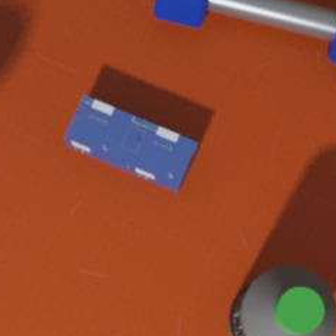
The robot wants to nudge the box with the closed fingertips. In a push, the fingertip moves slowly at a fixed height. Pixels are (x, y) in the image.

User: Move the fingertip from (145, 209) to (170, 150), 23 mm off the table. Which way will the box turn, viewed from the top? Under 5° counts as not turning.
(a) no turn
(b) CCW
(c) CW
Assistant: b
